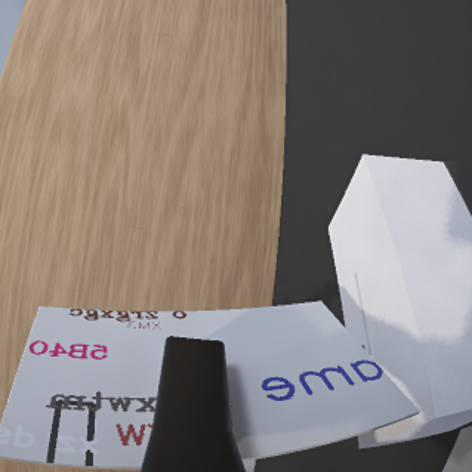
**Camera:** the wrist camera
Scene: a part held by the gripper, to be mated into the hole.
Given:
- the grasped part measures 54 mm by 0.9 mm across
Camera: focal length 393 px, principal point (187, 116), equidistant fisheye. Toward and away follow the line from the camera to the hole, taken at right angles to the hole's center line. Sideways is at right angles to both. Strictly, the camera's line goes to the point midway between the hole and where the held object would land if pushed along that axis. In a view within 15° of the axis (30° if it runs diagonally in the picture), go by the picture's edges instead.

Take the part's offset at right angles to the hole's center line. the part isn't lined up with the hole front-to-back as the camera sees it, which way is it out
forward, toward the camera
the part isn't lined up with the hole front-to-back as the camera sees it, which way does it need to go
back, away from the camera
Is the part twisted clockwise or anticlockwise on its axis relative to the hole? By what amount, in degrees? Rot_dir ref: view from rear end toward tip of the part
31° anticlockwise
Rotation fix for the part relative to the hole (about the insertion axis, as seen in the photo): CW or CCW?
CW
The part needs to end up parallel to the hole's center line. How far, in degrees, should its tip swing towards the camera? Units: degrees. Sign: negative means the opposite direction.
7
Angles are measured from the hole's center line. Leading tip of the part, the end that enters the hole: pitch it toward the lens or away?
Toward the lens
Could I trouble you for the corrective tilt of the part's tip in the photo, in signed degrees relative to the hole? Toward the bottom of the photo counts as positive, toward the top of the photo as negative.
+8°
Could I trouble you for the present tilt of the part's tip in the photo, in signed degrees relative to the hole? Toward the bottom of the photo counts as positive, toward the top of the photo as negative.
-8°
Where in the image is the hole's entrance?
(368, 343)
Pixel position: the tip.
(363, 349)
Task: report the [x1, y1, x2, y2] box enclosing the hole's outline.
[354, 273, 380, 423]
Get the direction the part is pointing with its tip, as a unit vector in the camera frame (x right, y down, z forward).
[0.99, 0.05, 0.15]
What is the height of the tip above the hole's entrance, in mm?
10.1
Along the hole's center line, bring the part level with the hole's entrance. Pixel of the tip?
(395, 346)
